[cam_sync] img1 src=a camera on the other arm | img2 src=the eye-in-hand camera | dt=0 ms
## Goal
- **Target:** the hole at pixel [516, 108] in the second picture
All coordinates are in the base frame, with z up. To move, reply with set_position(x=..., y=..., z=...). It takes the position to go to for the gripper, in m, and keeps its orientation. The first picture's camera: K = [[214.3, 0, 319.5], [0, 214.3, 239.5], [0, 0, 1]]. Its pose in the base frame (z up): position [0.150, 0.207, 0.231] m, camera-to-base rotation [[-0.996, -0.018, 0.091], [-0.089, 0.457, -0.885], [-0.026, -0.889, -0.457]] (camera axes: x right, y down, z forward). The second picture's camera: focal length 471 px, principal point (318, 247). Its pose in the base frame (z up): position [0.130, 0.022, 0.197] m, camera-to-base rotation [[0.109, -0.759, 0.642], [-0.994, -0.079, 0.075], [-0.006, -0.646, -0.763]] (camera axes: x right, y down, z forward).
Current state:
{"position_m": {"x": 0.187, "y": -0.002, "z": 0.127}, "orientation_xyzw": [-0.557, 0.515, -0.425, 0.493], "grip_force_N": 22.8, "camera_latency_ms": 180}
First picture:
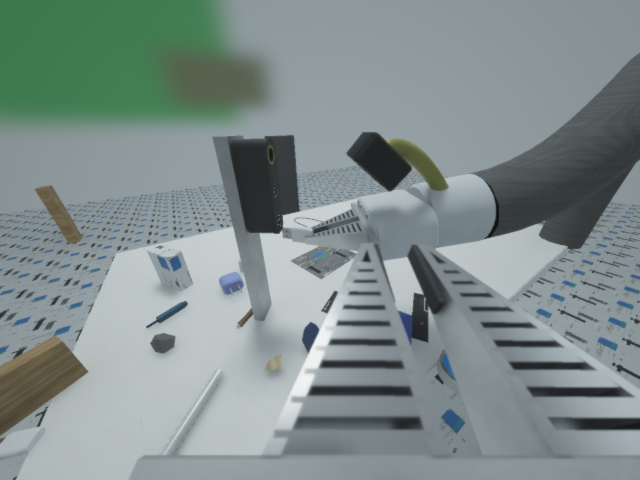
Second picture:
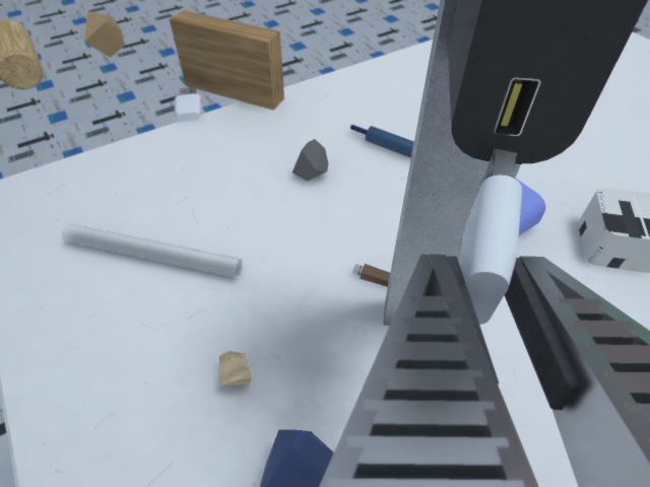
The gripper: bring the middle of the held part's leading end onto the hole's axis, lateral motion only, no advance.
set_position(x=0.187, y=-0.002, z=0.141)
